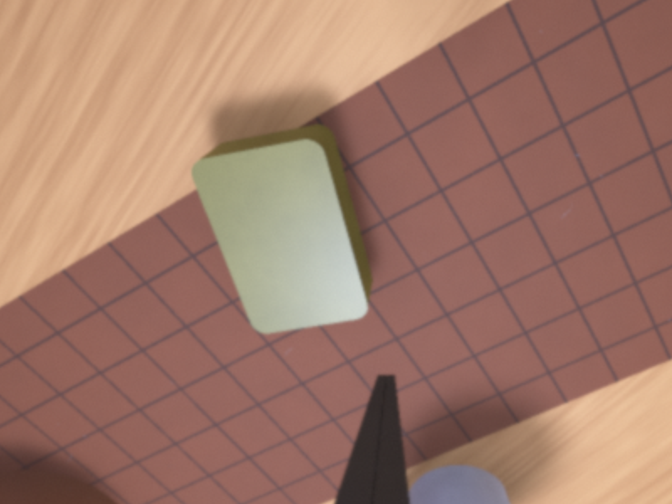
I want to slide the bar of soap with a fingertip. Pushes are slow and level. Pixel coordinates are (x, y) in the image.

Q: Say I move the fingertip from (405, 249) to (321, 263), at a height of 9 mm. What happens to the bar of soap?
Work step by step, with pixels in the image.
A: In the image, it goes mostly left.
The center of mass is at (291, 232).
The push's line passes below the center of mass.
Pushing left, below the center of mass, turns it clockwise.
Answer: It slides, and turns clockwise by about 20° (seen from above).
